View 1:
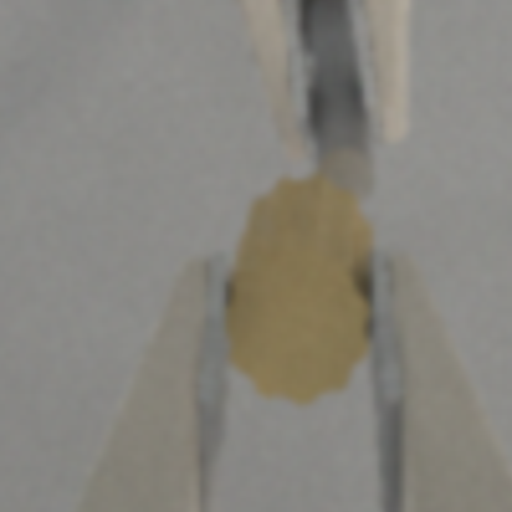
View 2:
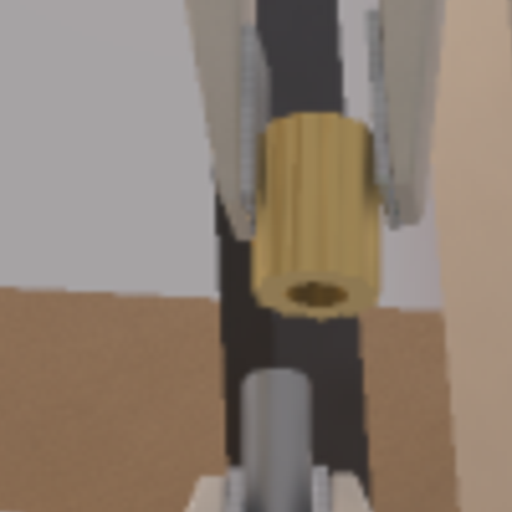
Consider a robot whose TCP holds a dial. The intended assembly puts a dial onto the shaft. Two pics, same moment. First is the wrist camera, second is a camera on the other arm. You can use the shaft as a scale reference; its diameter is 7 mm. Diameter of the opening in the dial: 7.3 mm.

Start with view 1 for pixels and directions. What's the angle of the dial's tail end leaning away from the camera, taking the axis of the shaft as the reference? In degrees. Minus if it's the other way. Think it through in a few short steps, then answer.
Leading end at (307, 244)
10 mm back along its center line: (301, 285)
If it were straight, that would be at (308, 294)
The difference has a component of 8.5 px closer to the camera
At about 9.94 px/mm, that's 8.5 / 9.94 = 0.9 mm
Its tail end leans asin(0.9 / 10) = 5° that way, so its leading end points farther from the camera
Answer: -5
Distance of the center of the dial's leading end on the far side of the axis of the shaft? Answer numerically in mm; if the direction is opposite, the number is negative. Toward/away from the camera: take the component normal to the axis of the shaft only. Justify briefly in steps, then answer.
View 1: leading end at (307, 244), shaft at (345, 178)
View 2: leading end at (316, 294), shaft at (276, 382)
Let g be the gap along the axis, d the offset away from view 1's camera, and s the offset to the right in view 1
s ≈ -4.5 mm
In view 1 it looks 6.1 mm out along the axis: 0.42 g + 0.91 d + 0.02 s = 6.1
In view 2 it looks 8.9 mm out along the axis: 0.92 g - 0.39 d - 0.05 s = 8.9
Solving: g = 10.3 mm, d = 2.0 mm
Answer: 2.0
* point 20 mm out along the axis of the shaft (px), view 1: (351, 269)
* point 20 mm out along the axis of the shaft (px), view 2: (273, 207)
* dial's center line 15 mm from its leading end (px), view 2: (319, 166)
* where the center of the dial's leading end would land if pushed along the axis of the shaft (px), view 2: (320, 388)
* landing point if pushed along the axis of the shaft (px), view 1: (306, 198)
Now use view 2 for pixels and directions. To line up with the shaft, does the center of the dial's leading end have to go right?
no
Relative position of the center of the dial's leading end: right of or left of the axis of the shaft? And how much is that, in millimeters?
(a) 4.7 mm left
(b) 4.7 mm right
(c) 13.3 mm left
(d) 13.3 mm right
b
